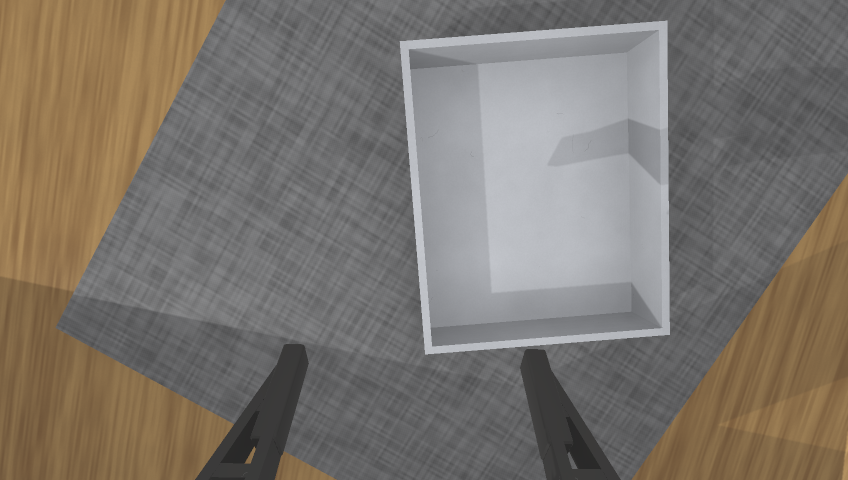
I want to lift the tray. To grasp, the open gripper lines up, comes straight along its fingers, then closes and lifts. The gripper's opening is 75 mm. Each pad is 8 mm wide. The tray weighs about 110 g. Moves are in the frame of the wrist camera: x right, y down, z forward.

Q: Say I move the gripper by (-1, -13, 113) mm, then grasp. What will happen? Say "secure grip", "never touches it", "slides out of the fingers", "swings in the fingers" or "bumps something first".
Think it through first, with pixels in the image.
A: Open fingertips: (358, 281) and (475, 283)
Their height above the table: -15 mm
Way in: a finger hits the tray at (487, 348).
Answer: bumps something first

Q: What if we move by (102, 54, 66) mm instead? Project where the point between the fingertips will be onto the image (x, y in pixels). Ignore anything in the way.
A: (613, 421)

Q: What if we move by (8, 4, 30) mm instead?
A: (435, 344)

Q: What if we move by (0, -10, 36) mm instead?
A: (416, 308)

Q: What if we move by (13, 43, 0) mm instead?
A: (453, 478)

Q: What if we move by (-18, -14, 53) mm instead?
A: (380, 294)

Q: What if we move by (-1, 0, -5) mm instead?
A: (413, 360)

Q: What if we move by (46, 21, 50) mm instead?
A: (514, 367)

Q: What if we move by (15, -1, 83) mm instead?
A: (444, 310)
